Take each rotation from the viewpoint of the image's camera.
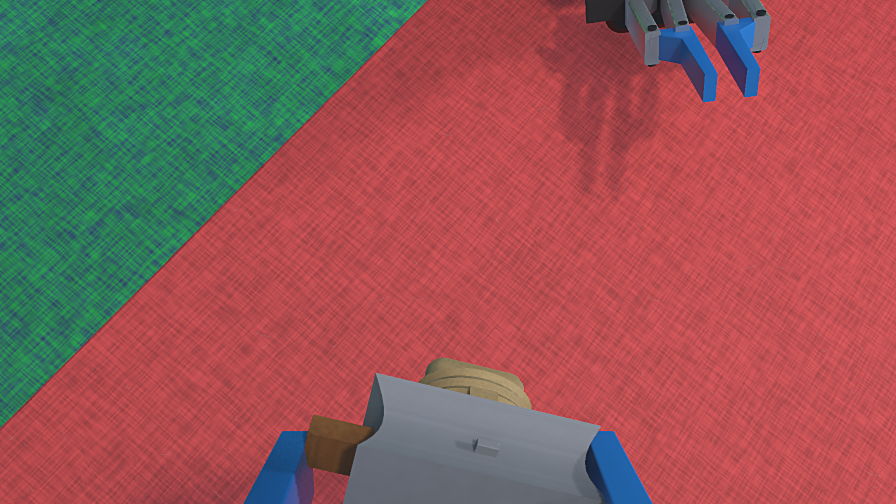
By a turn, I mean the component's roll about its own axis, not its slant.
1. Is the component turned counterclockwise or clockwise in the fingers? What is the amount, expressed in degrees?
14° clockwise
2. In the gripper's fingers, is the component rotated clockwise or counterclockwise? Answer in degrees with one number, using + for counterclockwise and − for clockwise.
-14
